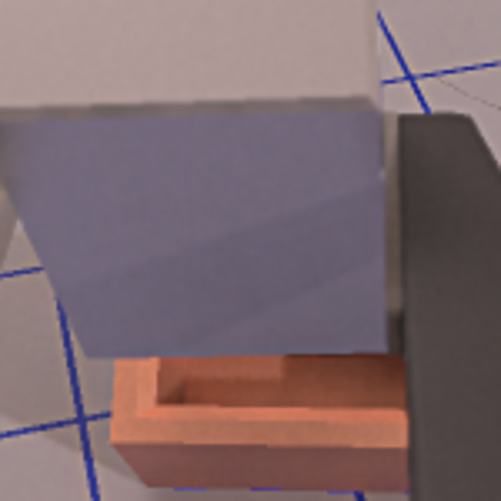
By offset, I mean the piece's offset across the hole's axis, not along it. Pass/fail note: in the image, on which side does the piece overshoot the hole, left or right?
Left

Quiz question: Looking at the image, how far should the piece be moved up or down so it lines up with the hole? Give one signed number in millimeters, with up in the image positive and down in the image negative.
+2 mm

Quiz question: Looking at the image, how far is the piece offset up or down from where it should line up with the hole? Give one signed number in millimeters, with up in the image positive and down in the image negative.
-2 mm

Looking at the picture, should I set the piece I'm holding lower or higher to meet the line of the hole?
higher

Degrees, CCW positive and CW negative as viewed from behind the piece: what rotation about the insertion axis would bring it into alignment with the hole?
-2°

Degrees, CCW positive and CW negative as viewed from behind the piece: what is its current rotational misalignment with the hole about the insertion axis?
2°

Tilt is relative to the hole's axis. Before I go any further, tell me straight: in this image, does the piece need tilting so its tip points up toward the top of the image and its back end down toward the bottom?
Yes

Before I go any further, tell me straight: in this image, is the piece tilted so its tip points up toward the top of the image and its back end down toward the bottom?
No
